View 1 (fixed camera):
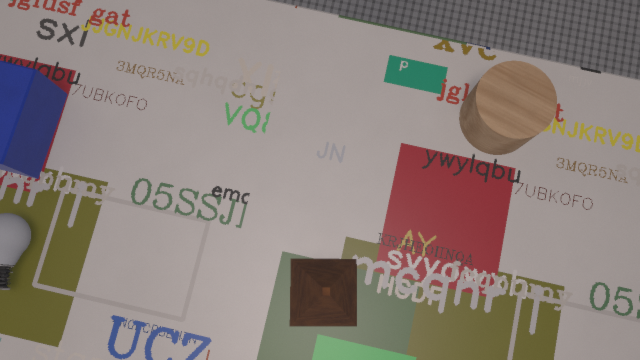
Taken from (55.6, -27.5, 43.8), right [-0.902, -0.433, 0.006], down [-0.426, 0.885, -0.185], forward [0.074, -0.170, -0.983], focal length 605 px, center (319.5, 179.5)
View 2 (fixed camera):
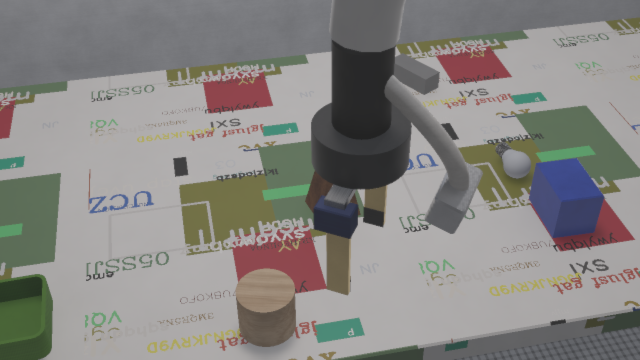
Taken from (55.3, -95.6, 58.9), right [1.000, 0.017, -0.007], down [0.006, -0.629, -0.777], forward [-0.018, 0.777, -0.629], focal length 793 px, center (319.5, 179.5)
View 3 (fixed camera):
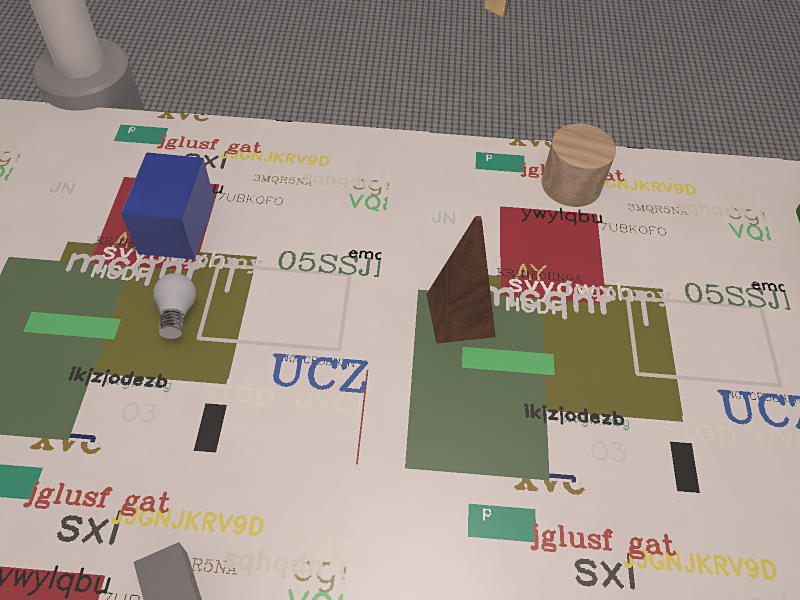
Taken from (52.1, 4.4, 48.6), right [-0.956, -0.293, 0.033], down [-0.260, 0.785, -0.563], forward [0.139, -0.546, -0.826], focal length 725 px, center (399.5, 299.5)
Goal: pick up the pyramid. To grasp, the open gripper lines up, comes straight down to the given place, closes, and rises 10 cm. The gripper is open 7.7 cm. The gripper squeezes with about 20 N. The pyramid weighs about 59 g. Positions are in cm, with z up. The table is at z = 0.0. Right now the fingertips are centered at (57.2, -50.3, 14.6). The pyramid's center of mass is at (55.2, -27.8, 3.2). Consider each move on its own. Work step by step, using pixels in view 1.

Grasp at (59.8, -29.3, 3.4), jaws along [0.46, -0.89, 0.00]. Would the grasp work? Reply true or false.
Open fingertips: (270, 184) and (272, 299)
Their height above the table: 3.4 cm
Way in: clear.
Between the pads: nothing. They close 0.8 cm to the side of it.
Answer: false

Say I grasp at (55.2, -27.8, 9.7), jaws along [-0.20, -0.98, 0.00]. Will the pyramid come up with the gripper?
Open fingertips: (283, 348) and (366, 236)
Their height above the table: 9.7 cm
Way in: clear.
The fingers overlap it by 2.2 cm from their tips.
Width at the pads: 1.6 cm
Once gripped, the pads press on it about 15° from head-on.
Weight: about 59 g
Center of mass: (324, 292), 0.0 cm horizontally from the middle of where it's gripped
The pads can hold that.
Answer: Yes.

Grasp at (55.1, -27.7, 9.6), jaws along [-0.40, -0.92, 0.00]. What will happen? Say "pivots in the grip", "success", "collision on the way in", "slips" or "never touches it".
Open fingertips: (274, 340) and (378, 248)
Their height above the table: 9.6 cm
Way in: clear.
The fingers overlap it by 2.2 cm from their tips.
Width at the pads: 1.6 cm
Once gripped, the pads press on it about 15° from head-on.
Weight: about 59 g
Center of mass: (324, 292), 0.0 cm horizontally from the middle of where it's gripped
The pads can hold that.
Answer: success

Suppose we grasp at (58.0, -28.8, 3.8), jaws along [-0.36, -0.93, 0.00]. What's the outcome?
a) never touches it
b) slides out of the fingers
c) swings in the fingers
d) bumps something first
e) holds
Open fingertips: (248, 300) and (334, 219)
Their height above the table: 3.8 cm
Way in: clear.
The fingers overlap it by 0.8 cm from their tips.
They meet a corner or a slope.
That's too steep for friction to hold.
Answer: b

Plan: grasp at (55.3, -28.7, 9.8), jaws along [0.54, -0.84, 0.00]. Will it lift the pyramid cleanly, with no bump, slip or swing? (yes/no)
Open fingertips: (323, 208) and (340, 347)
Their height above the table: 9.8 cm
Way in: clear.
The fingers overlap it by 2.0 cm from their tips.
Width at the pads: 1.2 cm
Once gripped, the pads press on it about 10° from head-on.
Weight: about 59 g
Center of mass: (324, 292), 0.1 cm horizontally from the middle of where it's gripped
The pads can hold that.
Answer: yes
